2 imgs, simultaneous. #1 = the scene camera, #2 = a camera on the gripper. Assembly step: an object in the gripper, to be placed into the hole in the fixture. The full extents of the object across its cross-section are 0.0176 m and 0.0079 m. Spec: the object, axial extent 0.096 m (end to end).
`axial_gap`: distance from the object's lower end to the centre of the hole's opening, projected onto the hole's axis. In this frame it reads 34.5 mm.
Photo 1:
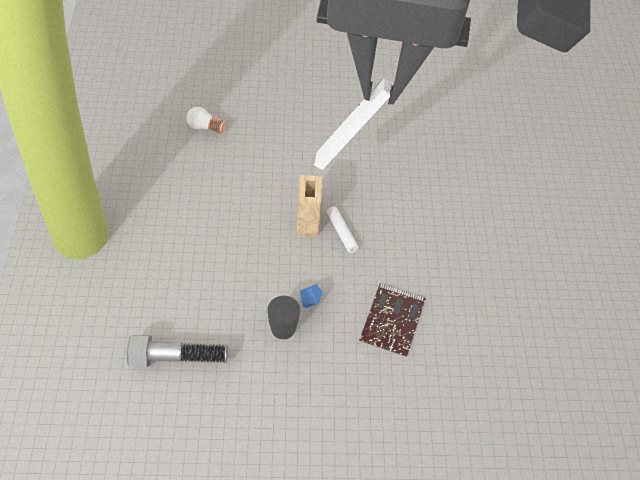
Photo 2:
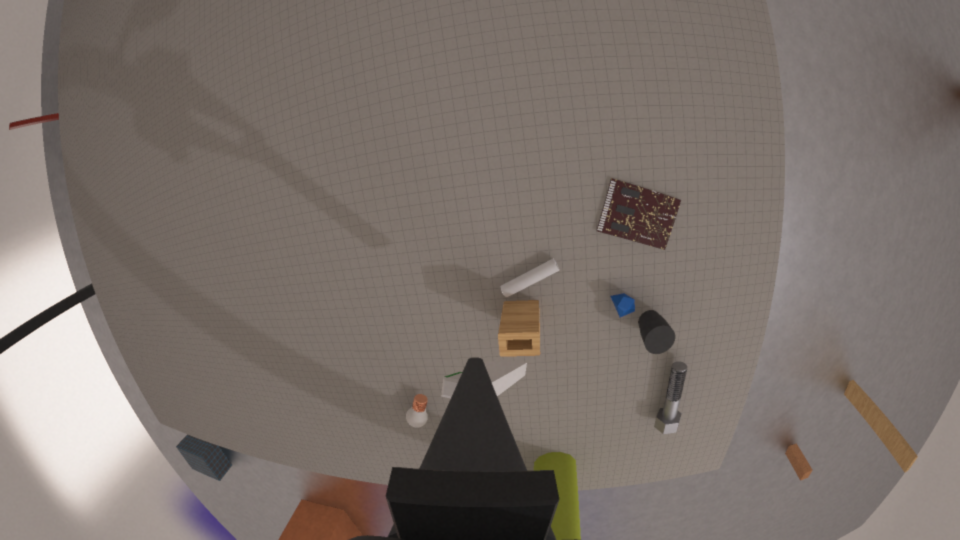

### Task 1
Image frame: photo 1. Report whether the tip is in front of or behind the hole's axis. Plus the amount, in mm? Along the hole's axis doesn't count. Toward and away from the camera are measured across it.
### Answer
Behind, 3 mm

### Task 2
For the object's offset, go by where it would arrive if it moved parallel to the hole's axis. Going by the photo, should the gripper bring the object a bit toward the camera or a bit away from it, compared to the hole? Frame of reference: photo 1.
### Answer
A bit toward the camera, 3 mm.

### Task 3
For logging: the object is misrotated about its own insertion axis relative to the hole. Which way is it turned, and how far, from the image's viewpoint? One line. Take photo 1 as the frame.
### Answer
clockwise 7 degrees

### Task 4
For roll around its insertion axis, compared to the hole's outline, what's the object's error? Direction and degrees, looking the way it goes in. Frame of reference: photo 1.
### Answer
Clockwise 7°

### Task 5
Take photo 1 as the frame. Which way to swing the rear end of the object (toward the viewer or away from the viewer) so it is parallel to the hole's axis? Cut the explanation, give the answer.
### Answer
Toward

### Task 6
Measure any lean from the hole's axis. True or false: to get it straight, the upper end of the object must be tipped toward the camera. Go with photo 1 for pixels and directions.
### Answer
True

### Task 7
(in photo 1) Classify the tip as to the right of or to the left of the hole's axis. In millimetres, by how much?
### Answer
Right, 6 mm

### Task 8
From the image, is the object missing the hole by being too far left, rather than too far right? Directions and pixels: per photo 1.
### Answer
No

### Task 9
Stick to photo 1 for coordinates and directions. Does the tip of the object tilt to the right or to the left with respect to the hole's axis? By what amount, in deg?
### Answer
Left, 30°

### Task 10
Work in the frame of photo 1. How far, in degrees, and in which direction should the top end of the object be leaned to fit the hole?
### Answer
30° to the left
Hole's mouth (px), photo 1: x=310, y=188
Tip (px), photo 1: x=318, y=161
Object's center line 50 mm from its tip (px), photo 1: x=353, y=124
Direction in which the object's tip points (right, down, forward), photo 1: [-0.55, 0.55, 0.63]
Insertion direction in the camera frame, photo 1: [-0.05, 0.57, 0.82]
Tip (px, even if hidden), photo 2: x=512, y=366
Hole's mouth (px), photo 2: x=519, y=344
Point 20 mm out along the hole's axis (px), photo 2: x=518, y=360
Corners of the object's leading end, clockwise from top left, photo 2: x=501, y=360, x=525, y=364, x=523, y=372, x=500, y=369
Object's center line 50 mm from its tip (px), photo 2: x=493, y=376
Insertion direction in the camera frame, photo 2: [0.14, -0.36, 0.92]
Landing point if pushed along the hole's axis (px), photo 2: x=515, y=338
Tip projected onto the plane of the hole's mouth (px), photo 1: x=316, y=187

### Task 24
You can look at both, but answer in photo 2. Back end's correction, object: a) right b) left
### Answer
a
